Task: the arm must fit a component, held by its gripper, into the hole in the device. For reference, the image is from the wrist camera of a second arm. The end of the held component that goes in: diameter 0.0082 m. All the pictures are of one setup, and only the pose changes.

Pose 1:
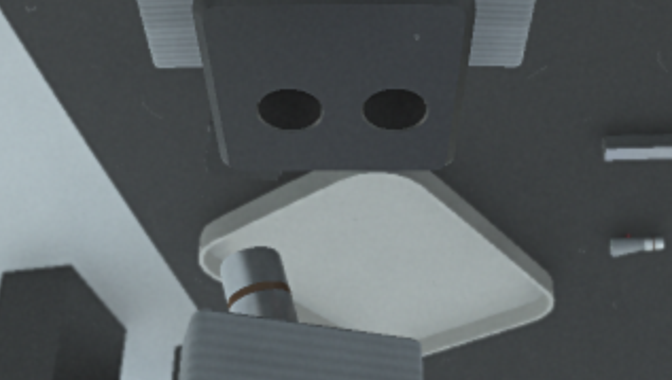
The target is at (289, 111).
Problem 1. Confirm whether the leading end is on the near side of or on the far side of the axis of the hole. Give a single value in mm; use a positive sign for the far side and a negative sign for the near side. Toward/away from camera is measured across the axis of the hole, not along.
-1
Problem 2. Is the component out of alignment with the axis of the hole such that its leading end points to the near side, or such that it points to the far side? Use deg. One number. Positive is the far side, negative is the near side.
-3

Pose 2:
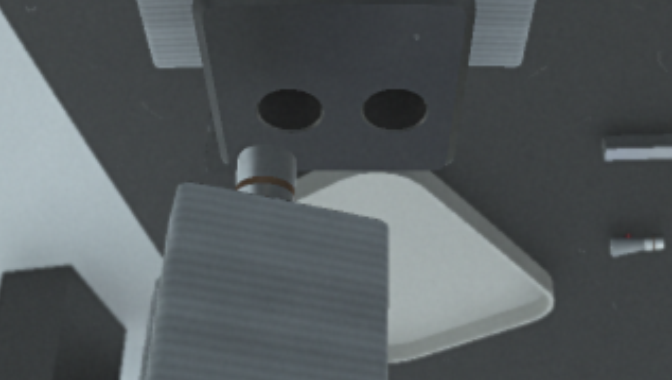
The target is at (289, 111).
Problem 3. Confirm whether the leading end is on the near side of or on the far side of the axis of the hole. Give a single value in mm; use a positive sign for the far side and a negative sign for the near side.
-1
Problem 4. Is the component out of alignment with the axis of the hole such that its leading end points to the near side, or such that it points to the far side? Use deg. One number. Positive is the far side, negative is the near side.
-6

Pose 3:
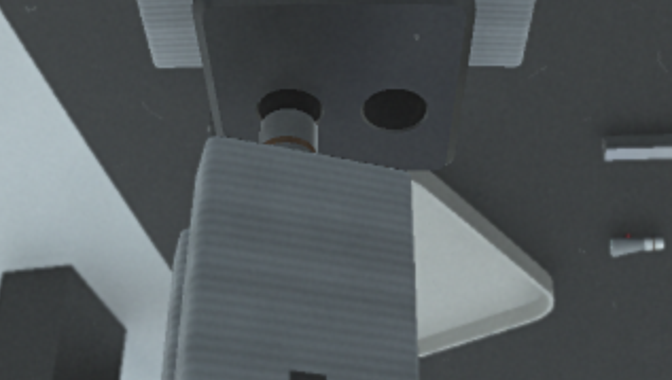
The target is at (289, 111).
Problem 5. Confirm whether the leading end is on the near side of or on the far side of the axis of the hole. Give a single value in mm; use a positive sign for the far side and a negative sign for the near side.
0
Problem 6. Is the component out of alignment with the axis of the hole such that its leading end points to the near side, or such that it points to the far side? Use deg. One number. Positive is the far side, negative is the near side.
0

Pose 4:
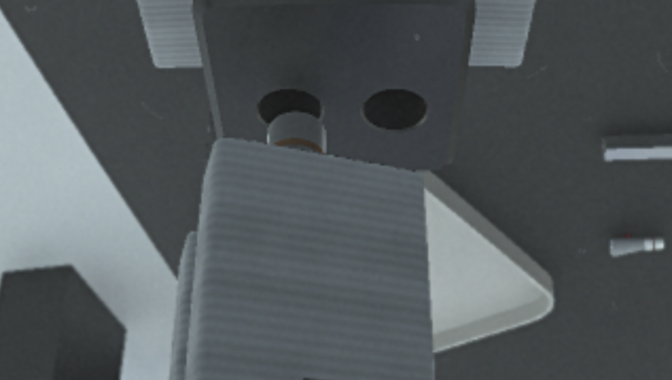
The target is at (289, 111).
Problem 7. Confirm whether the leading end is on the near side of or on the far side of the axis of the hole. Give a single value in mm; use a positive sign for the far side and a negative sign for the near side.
-1
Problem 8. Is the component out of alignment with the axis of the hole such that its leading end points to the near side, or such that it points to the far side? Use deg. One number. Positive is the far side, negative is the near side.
2

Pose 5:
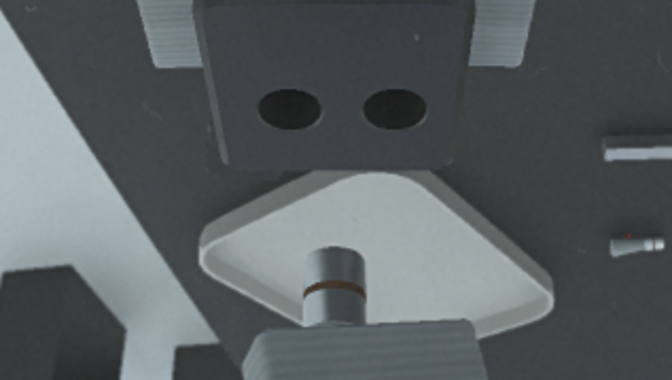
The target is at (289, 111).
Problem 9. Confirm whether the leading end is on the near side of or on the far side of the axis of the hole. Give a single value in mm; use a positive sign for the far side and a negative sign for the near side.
1
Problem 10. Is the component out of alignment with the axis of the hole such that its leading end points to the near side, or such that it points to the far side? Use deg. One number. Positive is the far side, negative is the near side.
0

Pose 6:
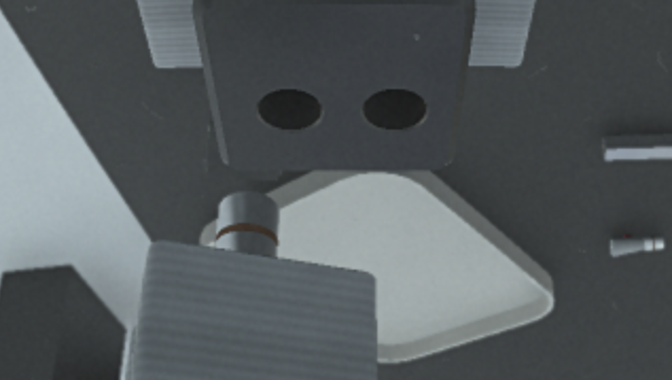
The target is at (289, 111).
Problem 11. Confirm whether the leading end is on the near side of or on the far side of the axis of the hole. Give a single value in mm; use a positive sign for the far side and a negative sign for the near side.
-1
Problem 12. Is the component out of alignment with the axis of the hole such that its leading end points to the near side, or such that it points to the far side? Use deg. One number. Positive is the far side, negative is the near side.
0

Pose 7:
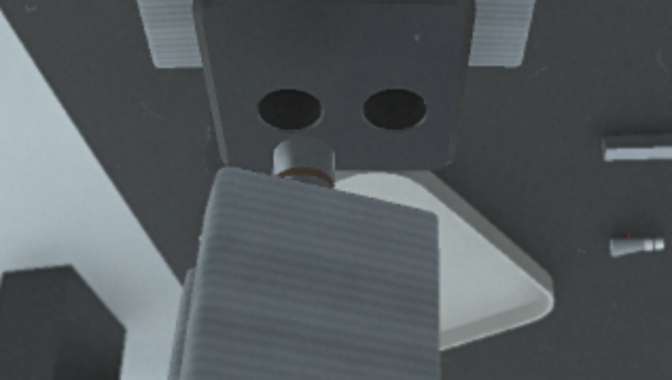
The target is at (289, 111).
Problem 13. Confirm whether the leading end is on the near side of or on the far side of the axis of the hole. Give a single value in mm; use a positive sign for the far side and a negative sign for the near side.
-5
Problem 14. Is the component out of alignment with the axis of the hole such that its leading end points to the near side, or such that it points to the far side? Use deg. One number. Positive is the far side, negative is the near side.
-2

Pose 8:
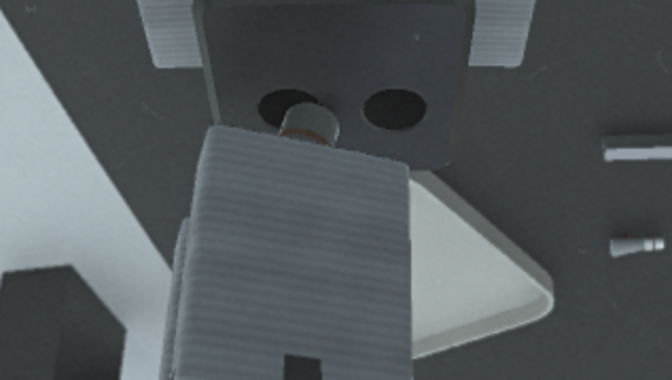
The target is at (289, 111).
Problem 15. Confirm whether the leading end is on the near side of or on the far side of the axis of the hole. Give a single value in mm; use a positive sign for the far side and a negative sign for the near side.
1
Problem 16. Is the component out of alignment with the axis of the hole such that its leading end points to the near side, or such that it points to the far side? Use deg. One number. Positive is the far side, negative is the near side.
1
